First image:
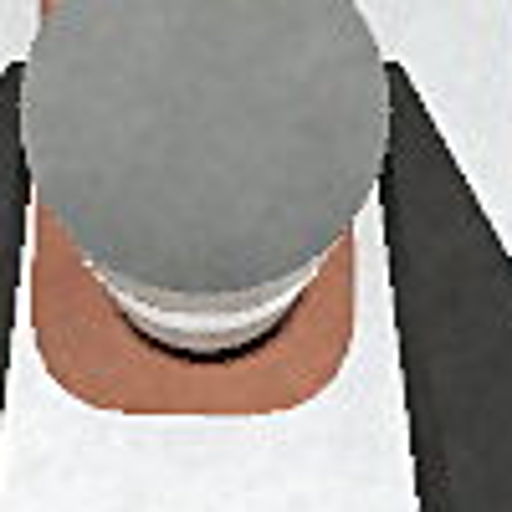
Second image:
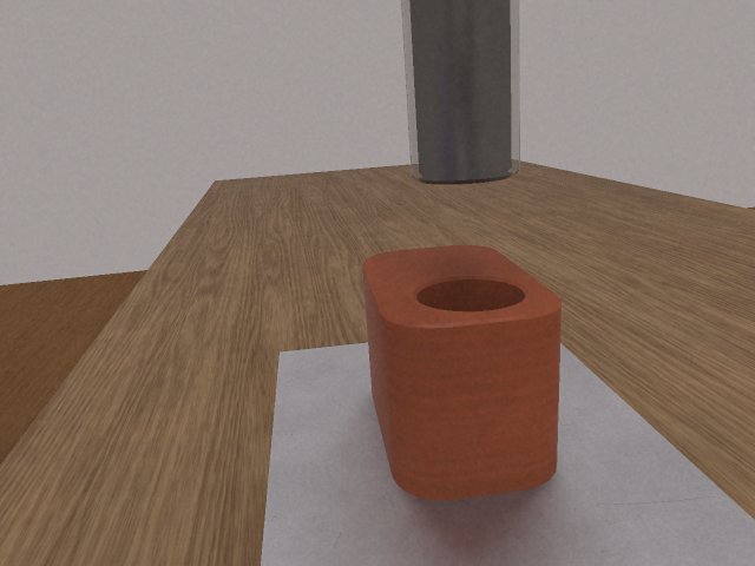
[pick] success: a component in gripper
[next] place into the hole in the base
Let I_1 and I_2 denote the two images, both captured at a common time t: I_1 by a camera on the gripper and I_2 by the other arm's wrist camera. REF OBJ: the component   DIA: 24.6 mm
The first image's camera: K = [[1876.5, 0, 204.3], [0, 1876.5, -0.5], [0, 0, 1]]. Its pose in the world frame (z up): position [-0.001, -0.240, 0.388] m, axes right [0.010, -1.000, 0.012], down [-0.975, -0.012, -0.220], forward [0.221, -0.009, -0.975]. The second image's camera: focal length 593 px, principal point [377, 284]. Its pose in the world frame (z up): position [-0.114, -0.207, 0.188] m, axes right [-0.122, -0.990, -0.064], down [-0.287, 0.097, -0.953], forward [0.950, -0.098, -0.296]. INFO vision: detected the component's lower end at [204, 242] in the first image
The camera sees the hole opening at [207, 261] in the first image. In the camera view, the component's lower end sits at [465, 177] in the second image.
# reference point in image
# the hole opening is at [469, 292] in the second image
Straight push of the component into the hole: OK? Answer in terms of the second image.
Not yet. Shift the component 0.6 mm right. Then slide it straight in.
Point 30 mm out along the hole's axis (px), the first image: [210, 238]
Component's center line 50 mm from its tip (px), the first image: [204, 189]
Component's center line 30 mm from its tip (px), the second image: [460, 36]
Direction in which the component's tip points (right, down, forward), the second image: [0.08, 0.95, 0.30]
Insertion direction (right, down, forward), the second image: [0.06, 0.95, 0.30]
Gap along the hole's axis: 27.9 mm
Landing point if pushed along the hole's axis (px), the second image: [467, 292]
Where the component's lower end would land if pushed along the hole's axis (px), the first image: [202, 262]
